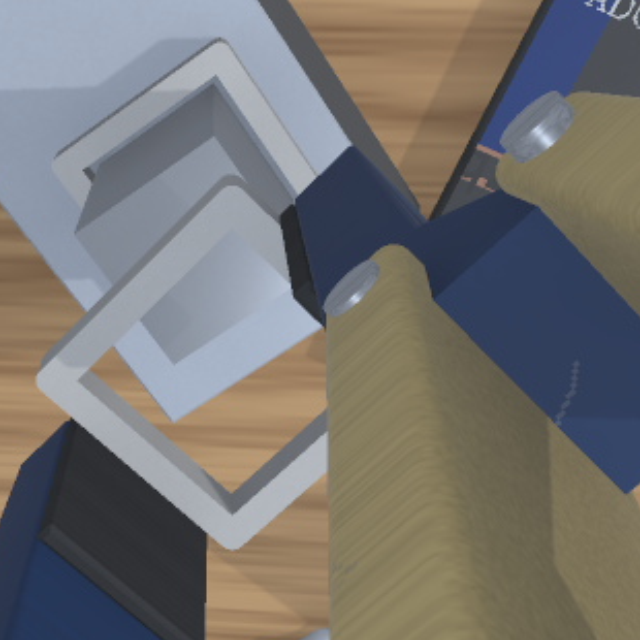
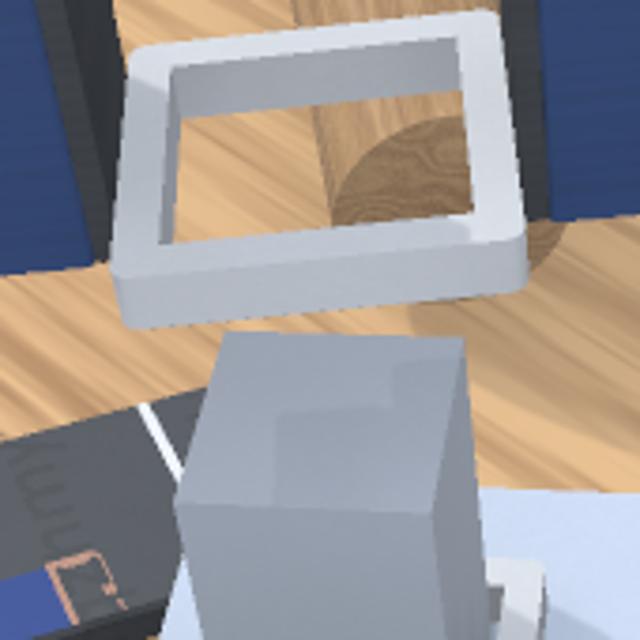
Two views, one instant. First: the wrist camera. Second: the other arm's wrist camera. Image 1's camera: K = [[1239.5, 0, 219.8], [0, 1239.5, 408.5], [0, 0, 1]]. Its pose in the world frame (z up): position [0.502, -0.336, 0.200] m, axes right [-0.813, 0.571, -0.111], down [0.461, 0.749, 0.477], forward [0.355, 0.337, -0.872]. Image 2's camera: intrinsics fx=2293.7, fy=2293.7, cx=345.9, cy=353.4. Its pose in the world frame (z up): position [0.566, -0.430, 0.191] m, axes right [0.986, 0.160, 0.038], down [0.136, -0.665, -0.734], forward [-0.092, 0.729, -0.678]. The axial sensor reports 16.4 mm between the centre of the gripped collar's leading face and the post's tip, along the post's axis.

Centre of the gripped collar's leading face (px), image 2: [322, 189]
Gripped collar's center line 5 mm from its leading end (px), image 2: [314, 136]
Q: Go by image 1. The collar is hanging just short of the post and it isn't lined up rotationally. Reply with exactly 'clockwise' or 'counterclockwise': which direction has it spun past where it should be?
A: counterclockwise
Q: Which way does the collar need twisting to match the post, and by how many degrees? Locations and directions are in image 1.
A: Clockwise, 10°
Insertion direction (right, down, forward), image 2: [0.10, 0.75, 0.66]
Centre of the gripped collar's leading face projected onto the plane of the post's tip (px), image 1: [228, 310]
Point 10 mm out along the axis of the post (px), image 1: [192, 281]
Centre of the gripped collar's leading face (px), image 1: [231, 361]
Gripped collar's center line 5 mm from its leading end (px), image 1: [232, 378]
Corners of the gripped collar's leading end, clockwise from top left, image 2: [140, 99], [501, 61], [531, 293], [121, 334]
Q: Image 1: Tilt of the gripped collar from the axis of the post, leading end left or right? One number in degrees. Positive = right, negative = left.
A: -1
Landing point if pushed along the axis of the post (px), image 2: [344, 350]
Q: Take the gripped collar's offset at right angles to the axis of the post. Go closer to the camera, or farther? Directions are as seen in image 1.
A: Closer.
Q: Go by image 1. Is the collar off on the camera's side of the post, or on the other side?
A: the other side
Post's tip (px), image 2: [322, 417]
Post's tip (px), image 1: [193, 254]
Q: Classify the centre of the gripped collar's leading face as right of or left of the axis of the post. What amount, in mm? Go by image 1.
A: 4.2 mm right
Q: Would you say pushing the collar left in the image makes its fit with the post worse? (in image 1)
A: No
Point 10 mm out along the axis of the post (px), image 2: [308, 321]
